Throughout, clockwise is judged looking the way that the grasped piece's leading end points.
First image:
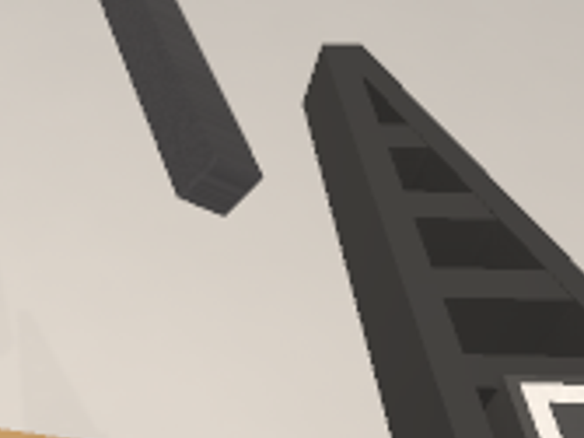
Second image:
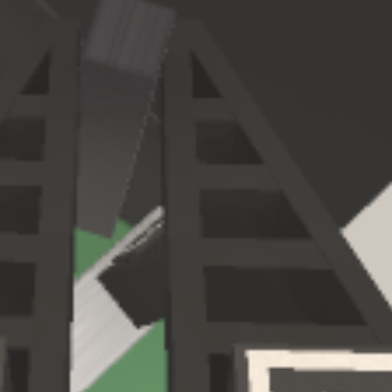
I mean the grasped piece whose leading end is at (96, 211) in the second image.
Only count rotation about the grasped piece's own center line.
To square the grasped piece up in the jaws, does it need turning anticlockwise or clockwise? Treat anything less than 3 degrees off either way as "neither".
anticlockwise
